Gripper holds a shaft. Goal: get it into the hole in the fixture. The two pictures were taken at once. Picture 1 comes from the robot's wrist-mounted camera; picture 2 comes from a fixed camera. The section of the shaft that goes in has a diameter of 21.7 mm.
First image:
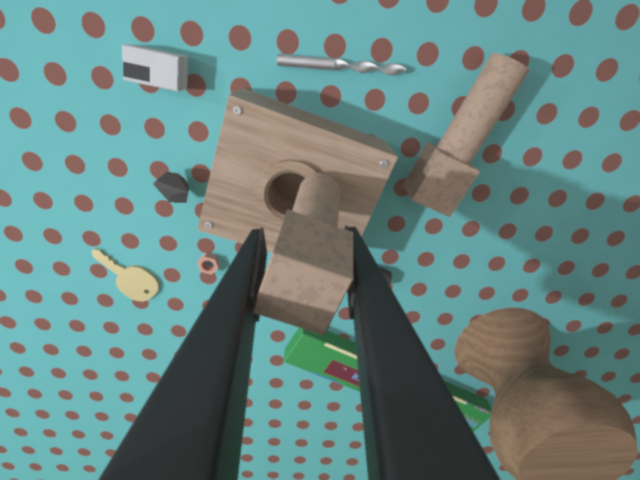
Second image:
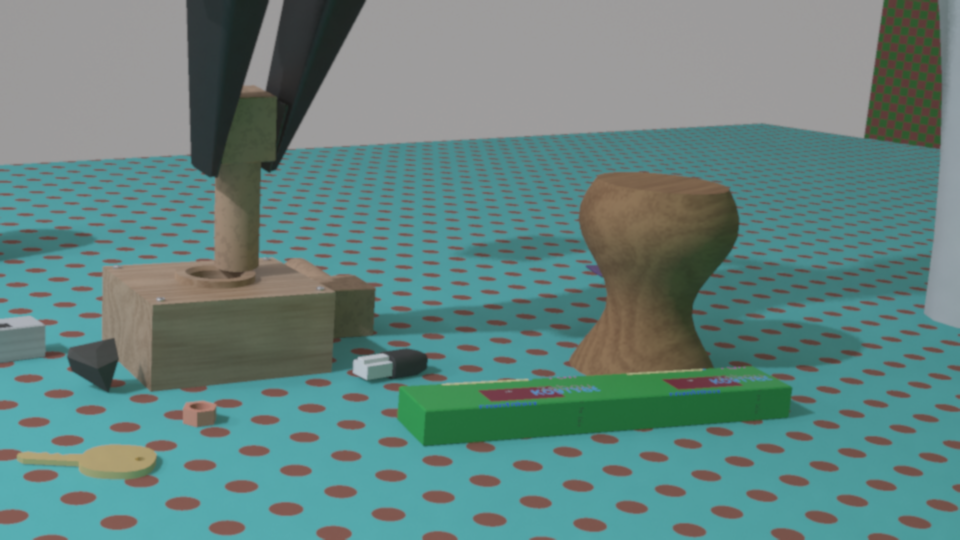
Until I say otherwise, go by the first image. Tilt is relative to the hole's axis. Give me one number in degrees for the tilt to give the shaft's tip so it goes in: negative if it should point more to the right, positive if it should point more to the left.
+5°

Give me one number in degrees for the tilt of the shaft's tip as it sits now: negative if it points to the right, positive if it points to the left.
-5°

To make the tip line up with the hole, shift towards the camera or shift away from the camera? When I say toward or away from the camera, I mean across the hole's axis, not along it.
away

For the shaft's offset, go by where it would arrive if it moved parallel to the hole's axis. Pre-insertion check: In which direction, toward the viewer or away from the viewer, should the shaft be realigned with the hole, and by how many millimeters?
Away from the viewer, 3.7 mm

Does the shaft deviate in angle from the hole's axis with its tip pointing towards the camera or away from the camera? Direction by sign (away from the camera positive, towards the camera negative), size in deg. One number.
-4

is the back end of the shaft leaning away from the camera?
yes
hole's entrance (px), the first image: (290, 196)
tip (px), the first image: (319, 192)
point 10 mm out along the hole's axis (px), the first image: (289, 203)
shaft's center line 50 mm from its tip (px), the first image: (310, 241)
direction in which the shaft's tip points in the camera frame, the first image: [0.07, -0.51, 0.86]
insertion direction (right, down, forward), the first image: [-0.01, -0.45, 0.89]
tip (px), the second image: (236, 264)
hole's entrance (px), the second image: (215, 272)
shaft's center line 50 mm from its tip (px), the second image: (238, 166)
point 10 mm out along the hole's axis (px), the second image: (216, 251)
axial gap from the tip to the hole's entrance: 1.3 mm
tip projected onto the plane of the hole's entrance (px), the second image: (236, 267)
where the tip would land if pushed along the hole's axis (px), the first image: (319, 191)

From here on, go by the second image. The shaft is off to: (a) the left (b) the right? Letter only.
b

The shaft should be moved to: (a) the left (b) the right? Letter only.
a
